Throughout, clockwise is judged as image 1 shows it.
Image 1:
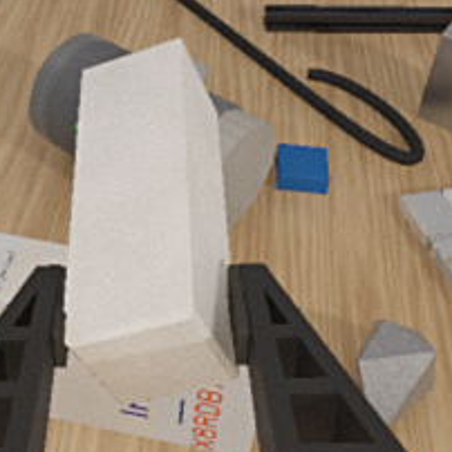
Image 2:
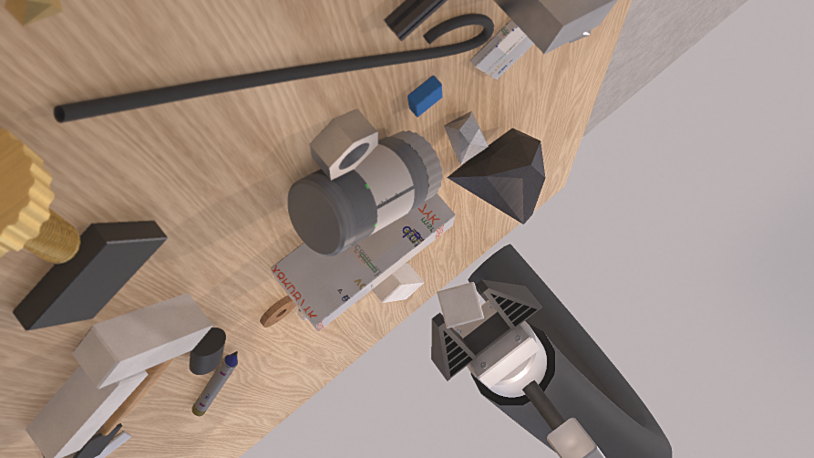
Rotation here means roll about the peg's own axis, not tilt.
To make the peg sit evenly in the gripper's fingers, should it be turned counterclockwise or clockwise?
Clockwise
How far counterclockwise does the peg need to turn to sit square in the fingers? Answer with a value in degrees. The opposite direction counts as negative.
-23
